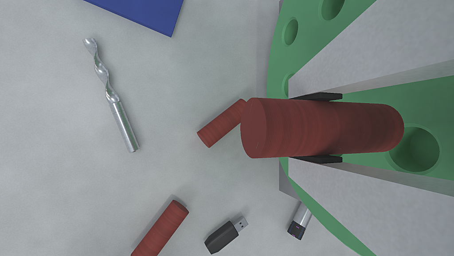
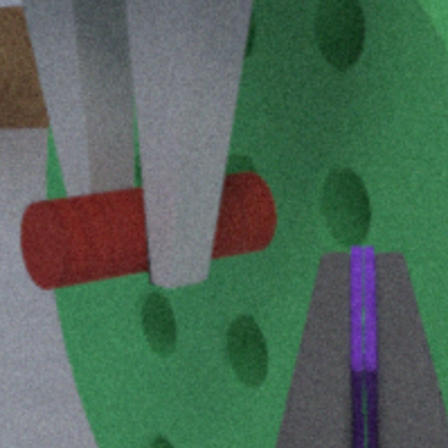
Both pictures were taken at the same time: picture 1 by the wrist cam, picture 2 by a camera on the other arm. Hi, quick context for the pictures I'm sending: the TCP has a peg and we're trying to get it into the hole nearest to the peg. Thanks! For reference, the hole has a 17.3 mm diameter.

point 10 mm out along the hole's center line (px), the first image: (390, 150)
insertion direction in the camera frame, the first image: [0.95, 0.00, 0.32]
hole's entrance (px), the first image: (409, 149)
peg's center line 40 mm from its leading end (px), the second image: (83, 239)
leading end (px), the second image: (252, 211)
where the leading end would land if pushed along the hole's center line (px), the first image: (411, 128)
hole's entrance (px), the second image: (340, 207)
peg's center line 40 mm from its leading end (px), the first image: (279, 128)
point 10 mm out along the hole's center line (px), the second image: (303, 214)
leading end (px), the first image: (377, 128)
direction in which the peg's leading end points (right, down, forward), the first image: [0.95, 0.00, 0.32]
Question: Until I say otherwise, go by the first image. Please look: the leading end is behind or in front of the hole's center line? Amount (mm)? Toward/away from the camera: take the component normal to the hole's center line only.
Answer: in front, 1.3 mm
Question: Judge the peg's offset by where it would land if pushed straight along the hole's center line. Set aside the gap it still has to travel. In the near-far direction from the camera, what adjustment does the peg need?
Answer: Move it farther from the camera.
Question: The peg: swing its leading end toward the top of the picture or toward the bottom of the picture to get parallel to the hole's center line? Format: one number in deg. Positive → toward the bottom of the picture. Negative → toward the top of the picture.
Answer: 0.0
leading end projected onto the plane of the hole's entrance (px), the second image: (317, 200)
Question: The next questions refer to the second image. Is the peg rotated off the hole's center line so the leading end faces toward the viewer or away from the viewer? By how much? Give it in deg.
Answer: 0.0°
